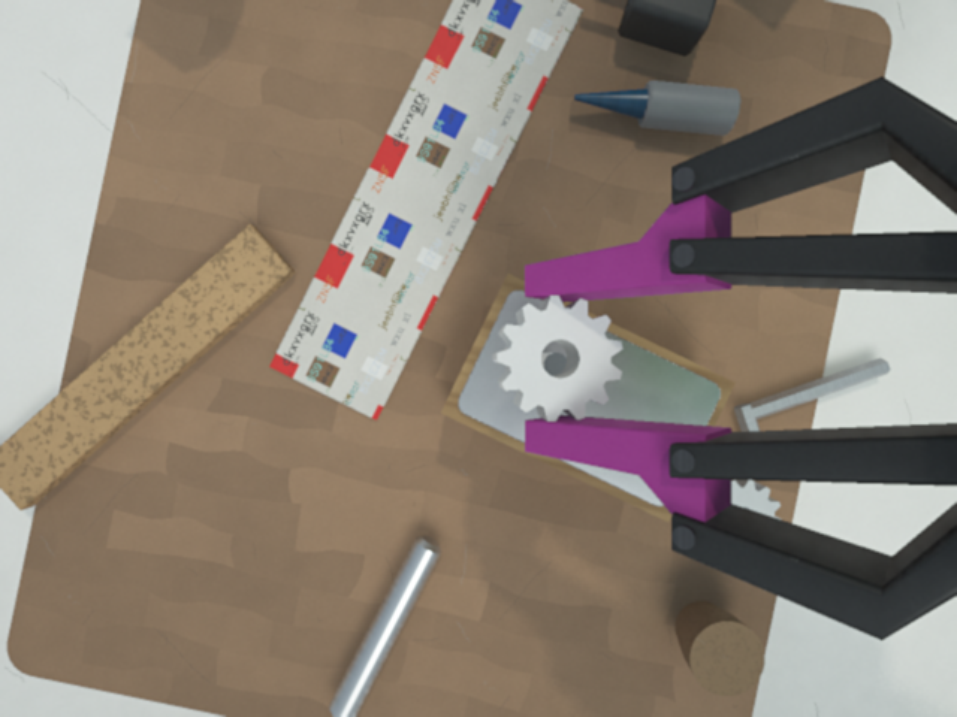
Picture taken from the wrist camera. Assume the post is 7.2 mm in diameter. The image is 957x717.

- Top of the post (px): (556, 365)
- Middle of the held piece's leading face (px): (549, 358)
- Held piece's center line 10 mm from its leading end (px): (556, 358)
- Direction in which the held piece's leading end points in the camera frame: [-0.04, 0.00, 1.00]
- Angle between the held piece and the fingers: 48 degrees
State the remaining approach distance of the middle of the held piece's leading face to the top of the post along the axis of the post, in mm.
Can't tell exactly when looking along the axis: probably 0 to 16 mm. A look from the side would help.
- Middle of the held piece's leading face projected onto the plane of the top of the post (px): (546, 358)
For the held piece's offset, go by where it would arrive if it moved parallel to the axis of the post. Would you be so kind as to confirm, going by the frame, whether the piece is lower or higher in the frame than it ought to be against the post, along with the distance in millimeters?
Higher, 1.8 mm
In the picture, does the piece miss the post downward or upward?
It misses upward in the picture.
